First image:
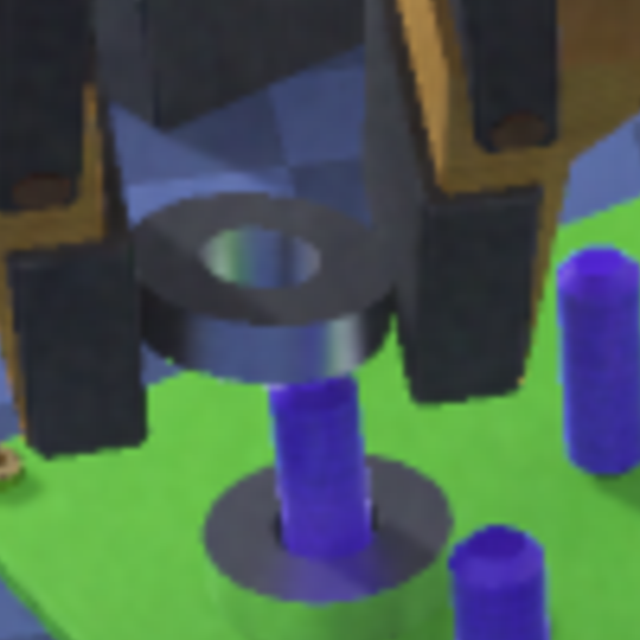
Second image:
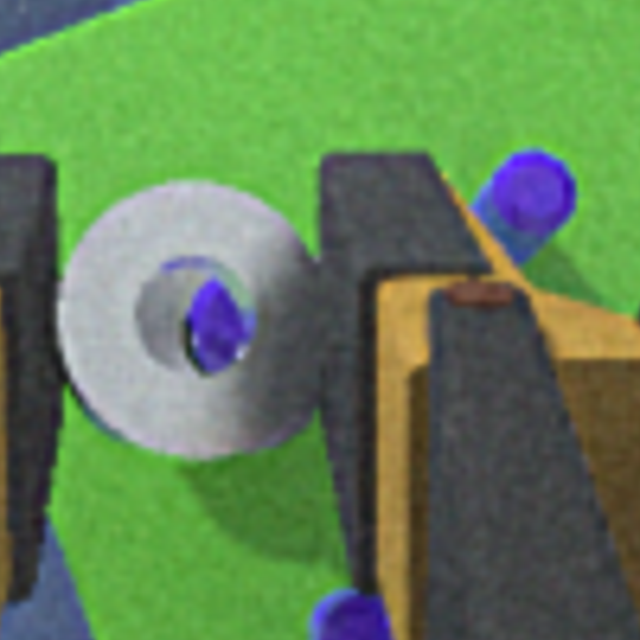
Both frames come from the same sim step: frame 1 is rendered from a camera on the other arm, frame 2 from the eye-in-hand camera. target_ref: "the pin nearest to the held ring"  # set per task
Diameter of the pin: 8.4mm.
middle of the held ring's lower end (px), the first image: [257, 317]
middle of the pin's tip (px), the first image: [310, 373]
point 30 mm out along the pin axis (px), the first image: [278, 86]
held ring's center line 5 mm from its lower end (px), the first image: [260, 268]
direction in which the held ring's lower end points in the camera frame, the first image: [-0.14, 0.78, 0.61]
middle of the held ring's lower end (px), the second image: [185, 327]
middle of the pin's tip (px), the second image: [233, 313]
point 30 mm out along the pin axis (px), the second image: [235, 266]
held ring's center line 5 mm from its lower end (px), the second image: [193, 318]
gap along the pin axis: 8.3 mm
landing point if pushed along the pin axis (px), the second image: [186, 337]
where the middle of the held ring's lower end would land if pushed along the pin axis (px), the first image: [266, 393]

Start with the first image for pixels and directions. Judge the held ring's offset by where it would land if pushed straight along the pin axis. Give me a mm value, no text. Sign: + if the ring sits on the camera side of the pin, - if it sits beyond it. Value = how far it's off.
2.5

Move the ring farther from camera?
Yes

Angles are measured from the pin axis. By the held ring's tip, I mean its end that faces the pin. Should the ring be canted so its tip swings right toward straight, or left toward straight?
Right

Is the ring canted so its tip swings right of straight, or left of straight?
Left

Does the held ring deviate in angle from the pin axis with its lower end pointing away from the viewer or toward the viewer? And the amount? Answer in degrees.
toward, 3 degrees

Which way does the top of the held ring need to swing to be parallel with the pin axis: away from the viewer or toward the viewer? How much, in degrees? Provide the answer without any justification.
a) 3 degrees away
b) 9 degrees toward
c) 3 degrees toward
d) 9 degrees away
c
